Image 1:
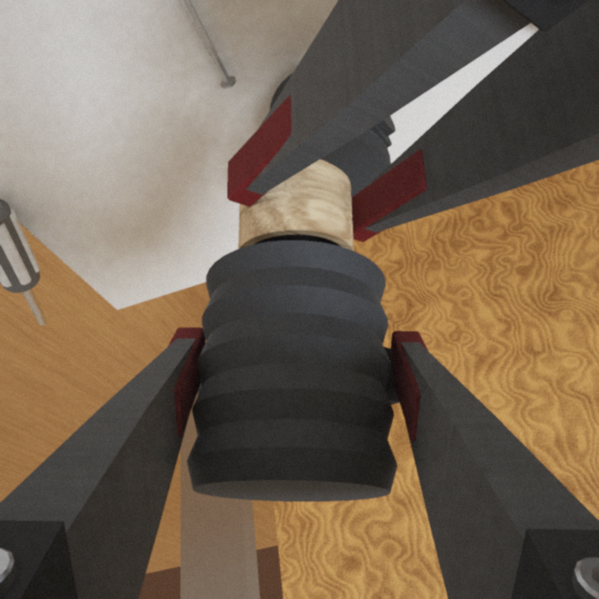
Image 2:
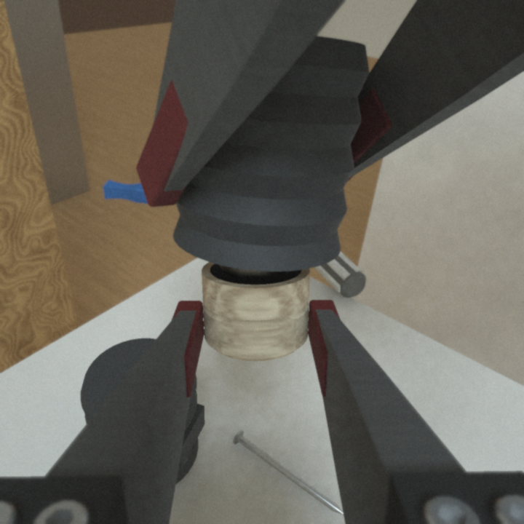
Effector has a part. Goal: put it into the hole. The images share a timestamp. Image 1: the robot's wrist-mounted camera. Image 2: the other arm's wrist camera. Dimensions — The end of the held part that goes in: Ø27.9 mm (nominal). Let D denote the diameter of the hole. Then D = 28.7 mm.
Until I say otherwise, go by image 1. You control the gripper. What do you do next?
Swing the part's back end 7° to the far side, pivoting on its tip. Then guide it straight in.
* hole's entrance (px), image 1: [295, 256]
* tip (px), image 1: [296, 260]
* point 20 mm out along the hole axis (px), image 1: [296, 321]
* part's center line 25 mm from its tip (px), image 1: [294, 341]
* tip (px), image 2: [255, 264]
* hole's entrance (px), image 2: [255, 268]
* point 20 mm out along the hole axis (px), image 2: [255, 205]
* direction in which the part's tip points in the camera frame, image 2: [-0.09, 0.92, 0.38]
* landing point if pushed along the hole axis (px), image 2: [255, 268]
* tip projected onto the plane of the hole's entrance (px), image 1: [296, 256]

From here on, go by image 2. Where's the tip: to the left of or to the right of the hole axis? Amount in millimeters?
0.2 mm left
